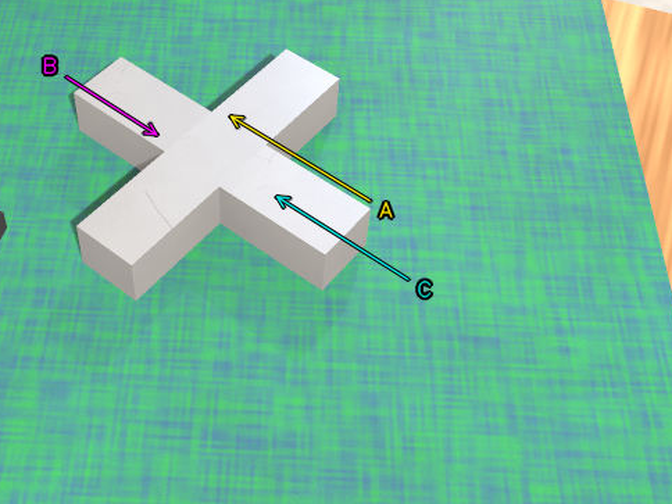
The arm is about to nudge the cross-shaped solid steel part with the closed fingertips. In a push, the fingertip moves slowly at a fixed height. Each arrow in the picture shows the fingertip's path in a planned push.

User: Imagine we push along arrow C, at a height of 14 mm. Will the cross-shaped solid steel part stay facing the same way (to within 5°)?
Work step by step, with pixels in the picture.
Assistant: The push goes from (408, 279) to (277, 196).
In the picture, it goes mostly left.
The center of mass is at (215, 166). Projected to the push's height, it's at (215, 158).
The push's line passes through the center of mass.
Pushing left, through the center of mass, slides it with almost no turn.
Answer: Yes.
